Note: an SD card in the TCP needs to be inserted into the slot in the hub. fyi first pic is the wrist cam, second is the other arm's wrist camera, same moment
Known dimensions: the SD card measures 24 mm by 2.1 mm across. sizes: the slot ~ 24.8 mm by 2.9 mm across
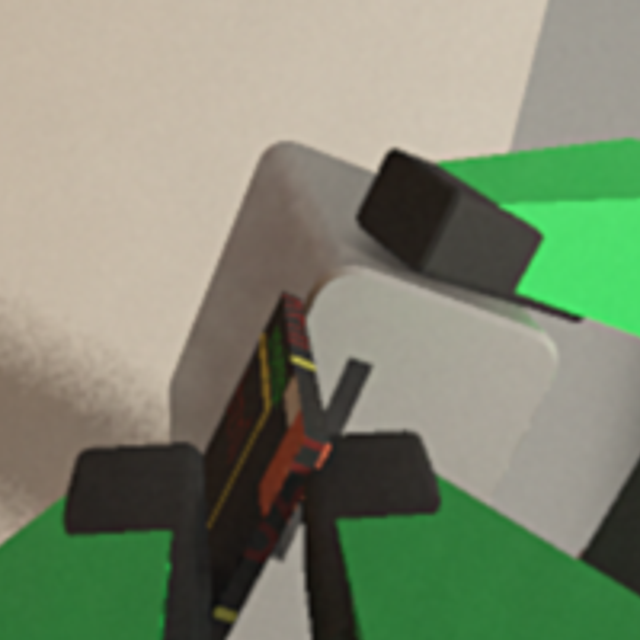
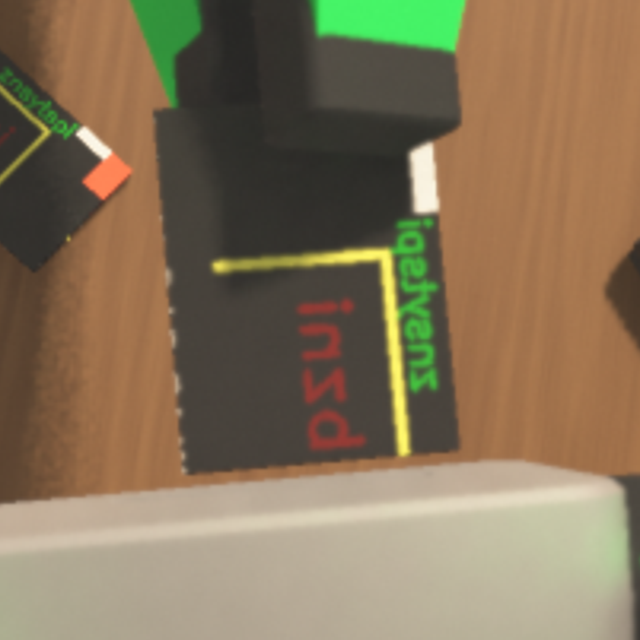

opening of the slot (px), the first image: x=314, y=463
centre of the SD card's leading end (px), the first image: x=241, y=397
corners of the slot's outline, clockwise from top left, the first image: x=349, y=356, x=374, y=364, x=283, y=562, x=258, y=555
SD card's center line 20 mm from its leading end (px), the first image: x=244, y=494
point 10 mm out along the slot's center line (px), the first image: x=328, y=512
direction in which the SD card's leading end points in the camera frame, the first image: [-0.08, -0.35, 0.93]
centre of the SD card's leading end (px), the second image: x=322, y=463
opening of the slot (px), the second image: x=274, y=486
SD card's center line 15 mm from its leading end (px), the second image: x=307, y=293
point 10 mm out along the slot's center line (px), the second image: x=263, y=358
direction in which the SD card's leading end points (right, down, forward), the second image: [0.09, 1.00, -0.05]
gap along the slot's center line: 0.8 mm
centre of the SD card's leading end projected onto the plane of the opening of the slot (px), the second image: x=322, y=472
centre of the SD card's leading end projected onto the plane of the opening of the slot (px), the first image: x=240, y=394
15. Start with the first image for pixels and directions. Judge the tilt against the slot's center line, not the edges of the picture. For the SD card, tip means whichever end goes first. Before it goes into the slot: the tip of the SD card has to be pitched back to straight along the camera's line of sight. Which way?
Toward the lens
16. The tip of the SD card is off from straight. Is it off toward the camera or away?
away
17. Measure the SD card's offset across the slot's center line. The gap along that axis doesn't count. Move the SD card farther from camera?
Yes
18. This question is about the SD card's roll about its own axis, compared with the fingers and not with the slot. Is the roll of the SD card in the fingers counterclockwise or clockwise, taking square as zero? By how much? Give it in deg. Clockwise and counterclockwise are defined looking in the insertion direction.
27° clockwise
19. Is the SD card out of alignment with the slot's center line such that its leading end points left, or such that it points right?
right
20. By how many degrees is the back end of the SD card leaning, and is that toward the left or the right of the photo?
3°, toward the left.
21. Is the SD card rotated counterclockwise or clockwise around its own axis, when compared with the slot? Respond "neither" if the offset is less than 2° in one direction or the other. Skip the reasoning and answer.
clockwise
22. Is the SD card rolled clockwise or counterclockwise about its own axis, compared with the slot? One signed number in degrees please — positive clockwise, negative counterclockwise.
3
